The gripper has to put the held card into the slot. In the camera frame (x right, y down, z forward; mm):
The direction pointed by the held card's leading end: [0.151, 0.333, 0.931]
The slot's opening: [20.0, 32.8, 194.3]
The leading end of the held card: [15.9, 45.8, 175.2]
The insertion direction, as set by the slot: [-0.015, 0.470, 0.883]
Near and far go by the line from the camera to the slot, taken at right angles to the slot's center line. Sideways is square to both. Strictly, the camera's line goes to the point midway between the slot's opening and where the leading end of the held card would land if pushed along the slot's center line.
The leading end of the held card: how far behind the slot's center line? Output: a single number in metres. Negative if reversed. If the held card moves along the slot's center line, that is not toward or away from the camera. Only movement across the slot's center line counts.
-0.021

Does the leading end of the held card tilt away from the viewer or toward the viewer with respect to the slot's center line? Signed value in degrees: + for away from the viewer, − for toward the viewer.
11

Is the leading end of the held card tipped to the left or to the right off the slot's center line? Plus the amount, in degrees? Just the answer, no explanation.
Right, 6°
